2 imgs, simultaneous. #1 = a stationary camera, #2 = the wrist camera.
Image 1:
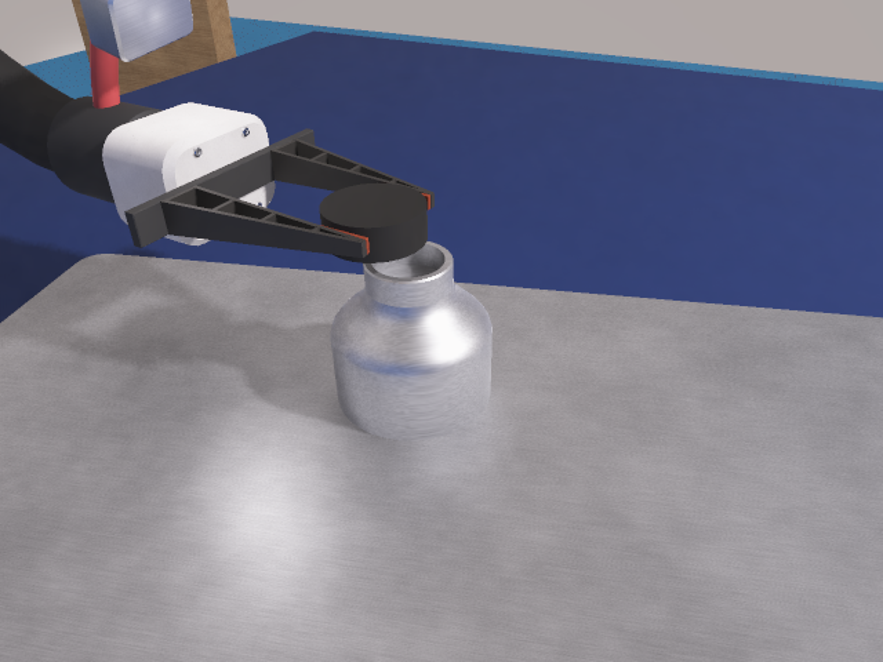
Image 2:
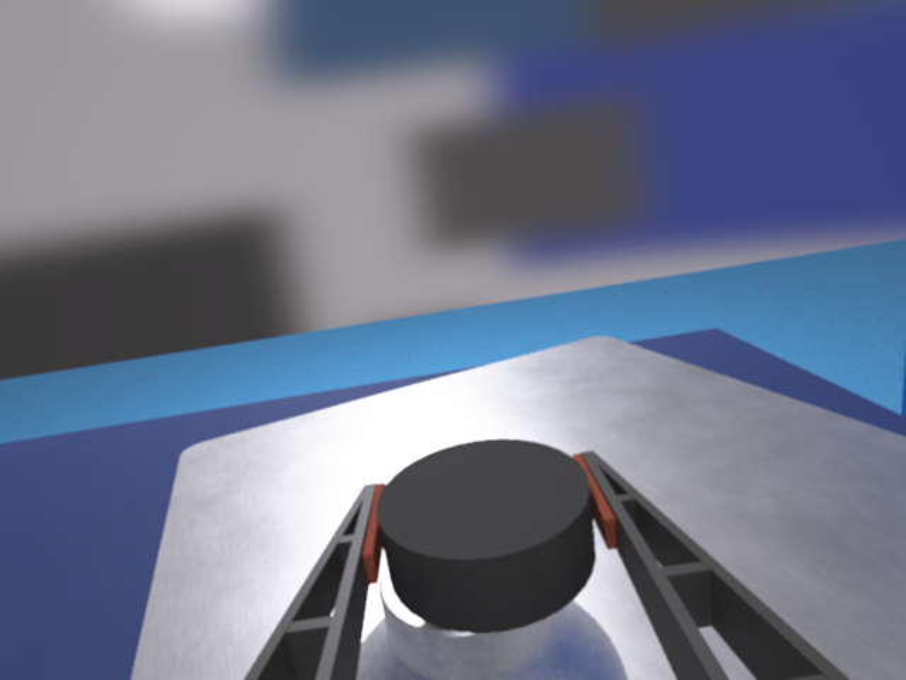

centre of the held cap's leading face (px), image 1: (375, 238)
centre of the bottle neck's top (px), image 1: (408, 259)
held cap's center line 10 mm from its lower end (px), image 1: (374, 219)
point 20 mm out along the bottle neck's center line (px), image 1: (406, 222)
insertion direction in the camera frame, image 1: [0.02, 0.83, 0.56]
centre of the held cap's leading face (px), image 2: (490, 552)
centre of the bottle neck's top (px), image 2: (460, 568)
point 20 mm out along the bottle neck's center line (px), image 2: (449, 503)
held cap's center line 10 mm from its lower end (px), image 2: (485, 517)
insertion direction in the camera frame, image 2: [0.14, 0.96, 0.25]
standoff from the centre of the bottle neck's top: 13 mm
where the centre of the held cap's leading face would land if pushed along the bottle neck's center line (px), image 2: (497, 595)
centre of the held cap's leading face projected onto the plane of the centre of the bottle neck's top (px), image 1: (377, 261)

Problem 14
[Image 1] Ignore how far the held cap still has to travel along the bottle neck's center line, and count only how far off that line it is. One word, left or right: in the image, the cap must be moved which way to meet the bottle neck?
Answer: right

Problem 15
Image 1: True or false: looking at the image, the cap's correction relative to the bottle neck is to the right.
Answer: True

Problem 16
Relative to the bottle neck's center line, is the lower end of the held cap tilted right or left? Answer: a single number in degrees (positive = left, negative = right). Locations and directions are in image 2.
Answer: 0
